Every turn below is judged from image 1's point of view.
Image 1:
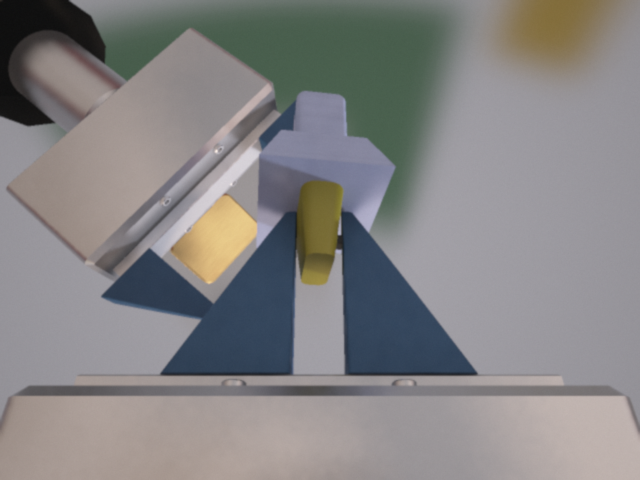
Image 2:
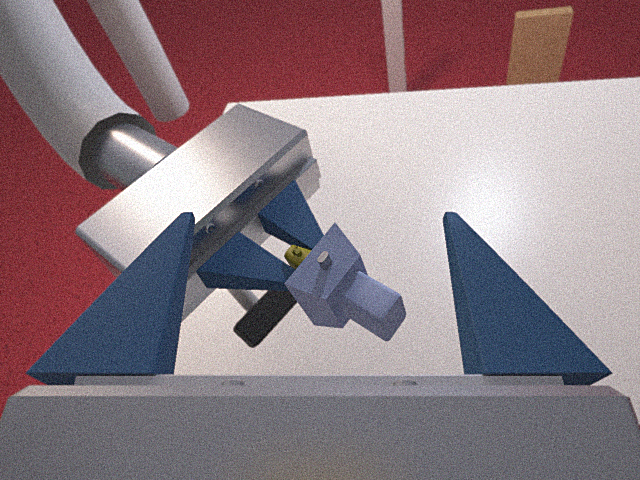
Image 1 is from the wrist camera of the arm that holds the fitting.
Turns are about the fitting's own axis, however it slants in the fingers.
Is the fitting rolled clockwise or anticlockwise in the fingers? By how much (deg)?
8° clockwise
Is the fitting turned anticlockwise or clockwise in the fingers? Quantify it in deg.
8° clockwise
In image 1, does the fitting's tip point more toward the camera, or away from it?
away
